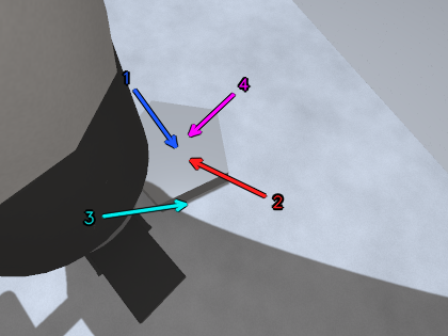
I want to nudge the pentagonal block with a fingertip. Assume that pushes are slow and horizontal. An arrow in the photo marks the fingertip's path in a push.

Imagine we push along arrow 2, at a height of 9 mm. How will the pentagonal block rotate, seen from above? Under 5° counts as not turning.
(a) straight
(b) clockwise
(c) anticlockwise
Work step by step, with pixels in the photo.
The push goes from [264, 195] to [191, 160].
In the photo, it goes mostly left.
The center of mass is at [174, 151].
The push's line passes through the center of mass.
Pushing left, through the center of mass, slides it with almost no turn.
Answer: a
